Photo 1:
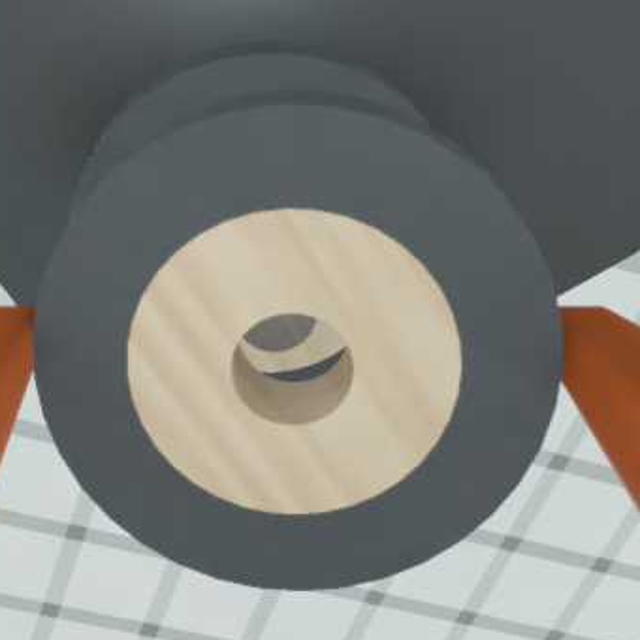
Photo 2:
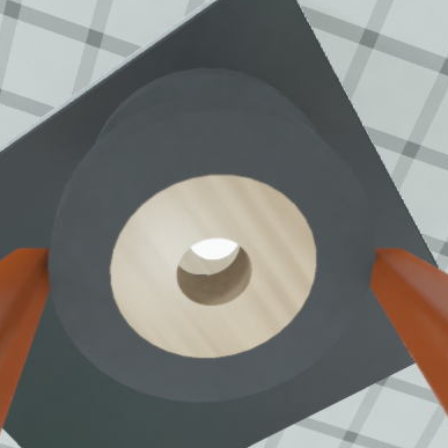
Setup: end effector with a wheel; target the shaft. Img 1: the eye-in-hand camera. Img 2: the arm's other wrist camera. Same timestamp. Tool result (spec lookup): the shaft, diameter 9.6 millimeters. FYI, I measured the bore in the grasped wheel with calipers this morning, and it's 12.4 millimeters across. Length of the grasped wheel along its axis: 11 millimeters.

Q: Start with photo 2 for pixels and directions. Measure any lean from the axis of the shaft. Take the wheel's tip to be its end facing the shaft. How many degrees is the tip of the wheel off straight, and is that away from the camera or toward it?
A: 3.6°, toward the camera
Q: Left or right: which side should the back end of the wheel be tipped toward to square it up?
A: Left
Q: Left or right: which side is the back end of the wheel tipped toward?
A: Right
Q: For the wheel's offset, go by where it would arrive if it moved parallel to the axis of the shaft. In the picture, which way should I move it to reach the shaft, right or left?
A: right
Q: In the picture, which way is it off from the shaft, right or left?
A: left
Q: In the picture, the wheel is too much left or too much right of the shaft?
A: Too much left
